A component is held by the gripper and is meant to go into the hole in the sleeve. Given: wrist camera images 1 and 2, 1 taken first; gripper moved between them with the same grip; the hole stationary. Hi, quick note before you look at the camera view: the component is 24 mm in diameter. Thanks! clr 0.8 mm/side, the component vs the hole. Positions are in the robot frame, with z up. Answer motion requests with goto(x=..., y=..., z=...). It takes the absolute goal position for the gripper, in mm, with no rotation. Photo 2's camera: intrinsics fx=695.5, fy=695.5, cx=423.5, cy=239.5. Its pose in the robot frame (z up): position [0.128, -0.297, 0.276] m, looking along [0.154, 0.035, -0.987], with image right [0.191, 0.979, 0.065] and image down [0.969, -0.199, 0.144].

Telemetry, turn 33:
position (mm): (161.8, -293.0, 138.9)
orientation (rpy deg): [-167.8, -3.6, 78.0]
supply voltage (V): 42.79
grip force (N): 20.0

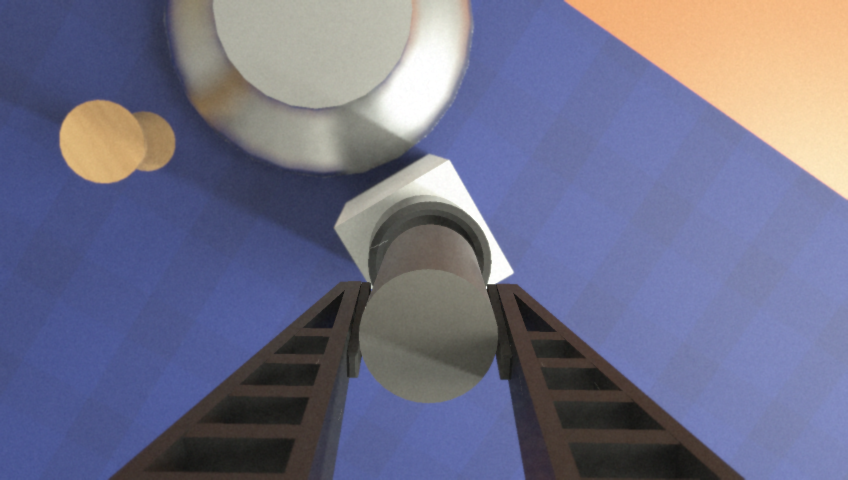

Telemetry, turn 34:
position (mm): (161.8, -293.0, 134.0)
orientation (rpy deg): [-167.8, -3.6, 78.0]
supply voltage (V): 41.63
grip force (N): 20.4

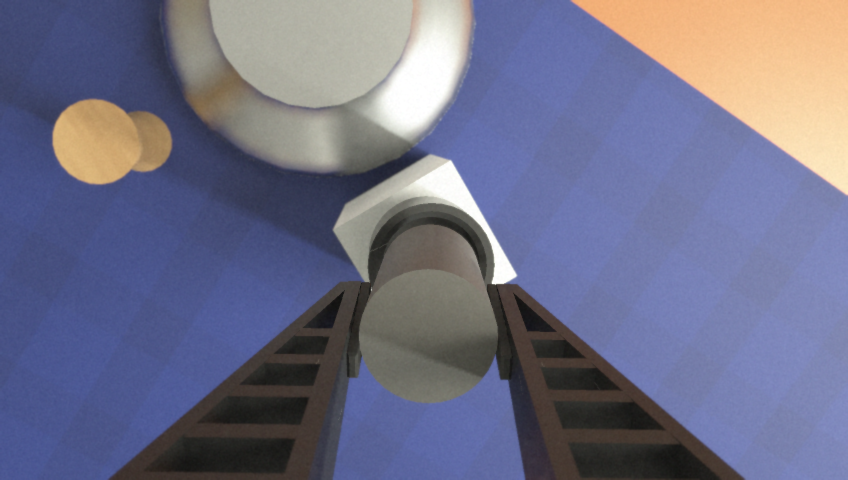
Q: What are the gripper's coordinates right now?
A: (161.8, -293.0, 134.0)
